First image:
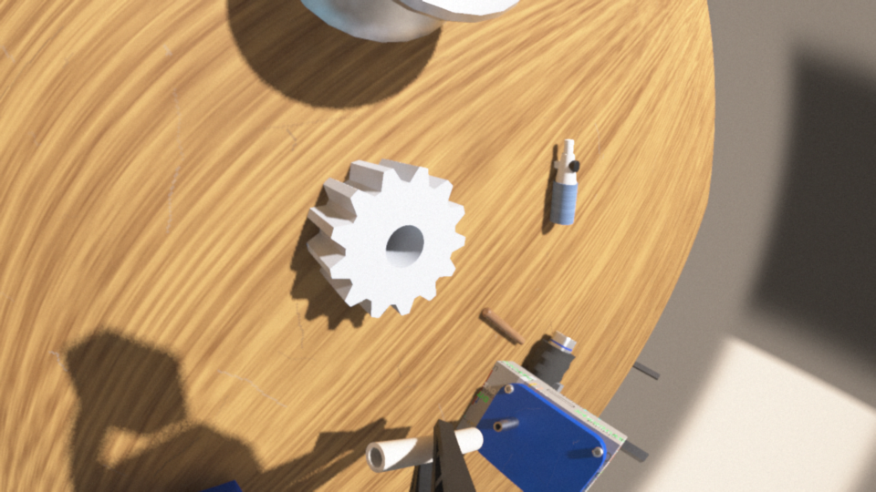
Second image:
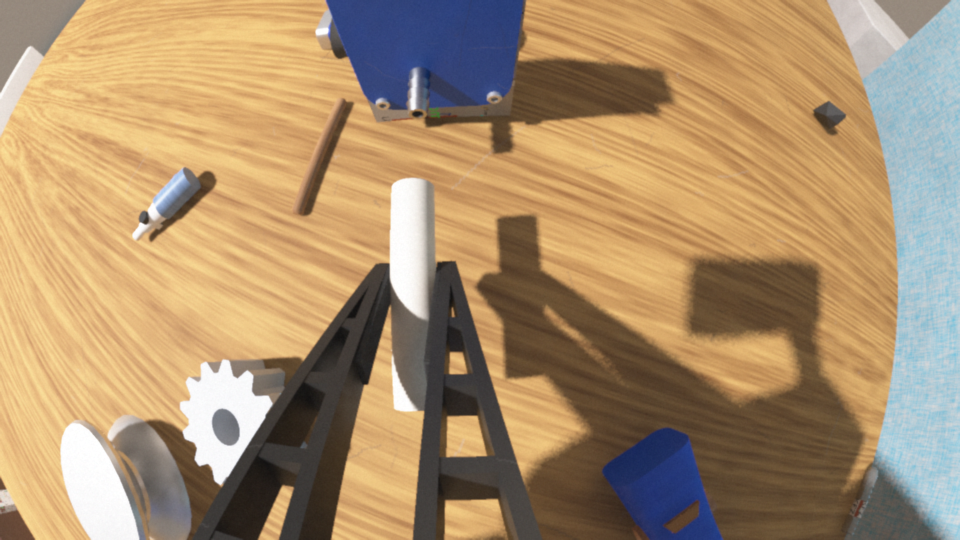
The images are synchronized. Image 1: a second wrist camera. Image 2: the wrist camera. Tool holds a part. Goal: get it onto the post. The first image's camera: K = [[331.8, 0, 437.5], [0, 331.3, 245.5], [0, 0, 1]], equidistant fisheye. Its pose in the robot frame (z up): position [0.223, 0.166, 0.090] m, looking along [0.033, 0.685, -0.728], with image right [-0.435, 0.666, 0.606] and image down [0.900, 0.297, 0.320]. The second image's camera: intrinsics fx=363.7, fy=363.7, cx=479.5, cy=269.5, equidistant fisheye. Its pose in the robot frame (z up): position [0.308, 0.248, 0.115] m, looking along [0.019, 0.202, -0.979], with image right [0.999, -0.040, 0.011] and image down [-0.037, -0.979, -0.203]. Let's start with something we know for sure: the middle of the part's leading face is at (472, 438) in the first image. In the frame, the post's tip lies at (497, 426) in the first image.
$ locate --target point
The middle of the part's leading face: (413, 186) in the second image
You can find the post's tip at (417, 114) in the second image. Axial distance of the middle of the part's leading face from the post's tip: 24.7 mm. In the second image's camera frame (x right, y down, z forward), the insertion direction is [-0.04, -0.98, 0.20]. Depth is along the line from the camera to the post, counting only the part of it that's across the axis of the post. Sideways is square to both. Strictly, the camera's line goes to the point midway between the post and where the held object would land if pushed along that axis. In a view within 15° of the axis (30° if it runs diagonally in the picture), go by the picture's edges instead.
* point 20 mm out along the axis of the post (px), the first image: (474, 432)
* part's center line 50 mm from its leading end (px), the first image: (380, 457)
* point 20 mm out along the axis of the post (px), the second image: (415, 176)
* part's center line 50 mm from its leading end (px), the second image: (417, 398)
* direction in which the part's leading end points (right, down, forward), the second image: [-0.05, -0.98, 0.20]
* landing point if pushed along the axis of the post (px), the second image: (416, 107)
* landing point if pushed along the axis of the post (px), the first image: (502, 431)
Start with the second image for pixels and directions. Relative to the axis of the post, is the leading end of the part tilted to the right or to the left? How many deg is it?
left, 1°
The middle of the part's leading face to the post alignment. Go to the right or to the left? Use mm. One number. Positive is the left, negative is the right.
-0.4
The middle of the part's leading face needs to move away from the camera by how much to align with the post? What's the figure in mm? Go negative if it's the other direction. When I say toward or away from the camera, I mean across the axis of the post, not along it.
3.4
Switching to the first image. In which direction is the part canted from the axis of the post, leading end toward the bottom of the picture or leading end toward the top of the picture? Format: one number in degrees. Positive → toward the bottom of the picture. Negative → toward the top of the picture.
0
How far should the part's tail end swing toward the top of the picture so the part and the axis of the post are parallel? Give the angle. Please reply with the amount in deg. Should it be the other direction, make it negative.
0
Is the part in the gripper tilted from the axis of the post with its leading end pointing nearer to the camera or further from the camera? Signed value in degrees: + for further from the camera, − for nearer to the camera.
-1
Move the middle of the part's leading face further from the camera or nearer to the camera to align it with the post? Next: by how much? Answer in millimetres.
further, 2.0 mm
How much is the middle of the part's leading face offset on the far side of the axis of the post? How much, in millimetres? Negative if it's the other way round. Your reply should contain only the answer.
-2.0
